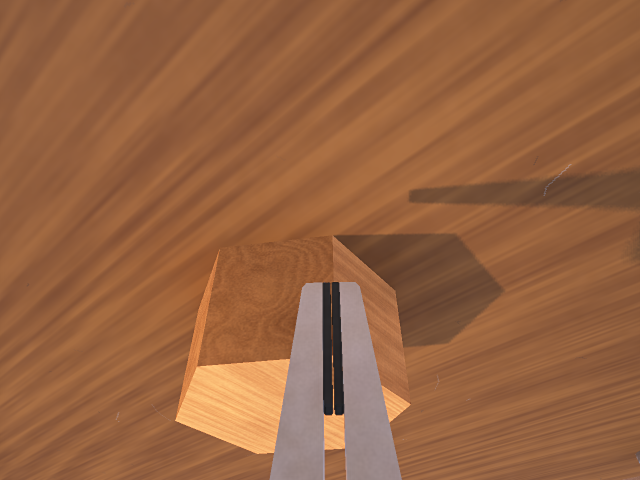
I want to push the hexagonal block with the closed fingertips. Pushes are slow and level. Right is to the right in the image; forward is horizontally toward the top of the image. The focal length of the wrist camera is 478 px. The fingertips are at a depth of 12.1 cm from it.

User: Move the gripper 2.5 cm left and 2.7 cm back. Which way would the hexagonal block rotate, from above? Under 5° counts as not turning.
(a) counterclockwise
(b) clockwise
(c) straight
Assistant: a

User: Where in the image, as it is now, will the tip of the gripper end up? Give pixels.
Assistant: (245, 343)

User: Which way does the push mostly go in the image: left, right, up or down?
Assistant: left

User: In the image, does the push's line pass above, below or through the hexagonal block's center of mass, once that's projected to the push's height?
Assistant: Above it

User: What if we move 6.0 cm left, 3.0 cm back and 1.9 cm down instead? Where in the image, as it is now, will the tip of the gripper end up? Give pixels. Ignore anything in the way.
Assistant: (144, 298)

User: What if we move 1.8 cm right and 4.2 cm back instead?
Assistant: (385, 369)

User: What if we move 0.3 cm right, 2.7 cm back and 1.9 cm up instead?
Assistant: (341, 404)

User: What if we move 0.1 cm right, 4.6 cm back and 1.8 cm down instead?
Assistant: (331, 328)
